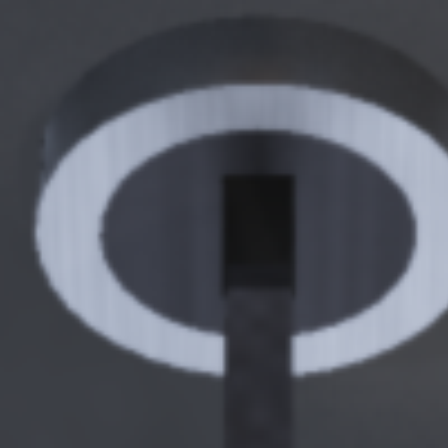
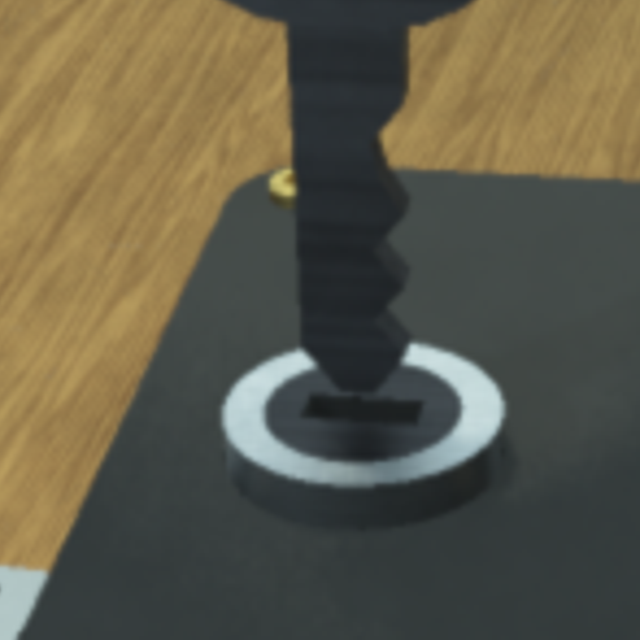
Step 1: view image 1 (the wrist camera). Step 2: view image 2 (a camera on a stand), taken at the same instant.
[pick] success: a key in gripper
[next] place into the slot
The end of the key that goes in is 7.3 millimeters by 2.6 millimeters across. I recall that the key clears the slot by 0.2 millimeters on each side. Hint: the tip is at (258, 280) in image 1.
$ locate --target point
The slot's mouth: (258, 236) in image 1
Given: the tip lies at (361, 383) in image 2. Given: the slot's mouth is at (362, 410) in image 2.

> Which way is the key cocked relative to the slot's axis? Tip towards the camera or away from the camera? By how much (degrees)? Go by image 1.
0°

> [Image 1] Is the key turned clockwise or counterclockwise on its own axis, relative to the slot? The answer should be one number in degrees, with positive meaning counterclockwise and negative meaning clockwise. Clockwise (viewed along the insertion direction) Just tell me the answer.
0

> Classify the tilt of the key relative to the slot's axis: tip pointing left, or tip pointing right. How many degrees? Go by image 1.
0°

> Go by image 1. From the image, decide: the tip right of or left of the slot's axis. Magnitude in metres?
0.0000 m

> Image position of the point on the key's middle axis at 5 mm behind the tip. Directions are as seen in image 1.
(258, 393)

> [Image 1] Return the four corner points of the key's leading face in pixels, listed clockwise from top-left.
(226, 263), (290, 263), (290, 297), (227, 297)

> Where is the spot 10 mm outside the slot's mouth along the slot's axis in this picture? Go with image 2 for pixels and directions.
(357, 278)

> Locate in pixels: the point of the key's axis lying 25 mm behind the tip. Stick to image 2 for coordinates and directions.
(347, 38)

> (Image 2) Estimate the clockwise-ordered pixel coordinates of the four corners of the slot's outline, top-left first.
(309, 394), (424, 402), (416, 426), (300, 418)

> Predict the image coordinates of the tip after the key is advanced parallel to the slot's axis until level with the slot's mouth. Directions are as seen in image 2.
(362, 410)

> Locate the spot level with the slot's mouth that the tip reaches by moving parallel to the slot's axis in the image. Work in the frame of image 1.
(258, 236)
